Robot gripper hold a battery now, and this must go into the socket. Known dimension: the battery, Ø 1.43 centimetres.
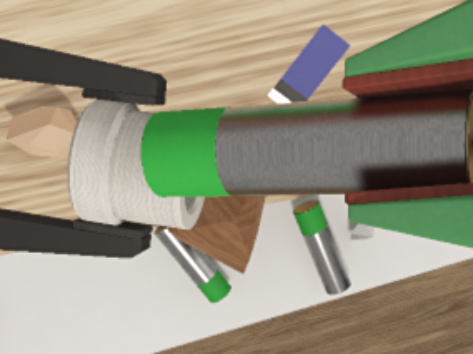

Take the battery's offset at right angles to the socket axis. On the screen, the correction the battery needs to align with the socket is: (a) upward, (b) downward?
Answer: (b) downward
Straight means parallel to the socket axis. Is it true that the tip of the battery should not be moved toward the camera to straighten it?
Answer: No
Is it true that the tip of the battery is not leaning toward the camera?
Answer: Yes
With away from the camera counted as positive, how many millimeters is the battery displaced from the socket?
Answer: -34 mm
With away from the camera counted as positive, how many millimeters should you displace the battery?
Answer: 34 mm
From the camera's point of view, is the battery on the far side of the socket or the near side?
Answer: The near side
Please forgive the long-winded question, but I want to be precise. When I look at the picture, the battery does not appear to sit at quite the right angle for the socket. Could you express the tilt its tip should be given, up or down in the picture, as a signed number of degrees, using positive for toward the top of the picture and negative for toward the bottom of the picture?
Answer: +9°
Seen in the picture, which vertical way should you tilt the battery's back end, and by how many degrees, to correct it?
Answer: Down, 9°
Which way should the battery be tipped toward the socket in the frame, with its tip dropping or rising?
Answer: rising
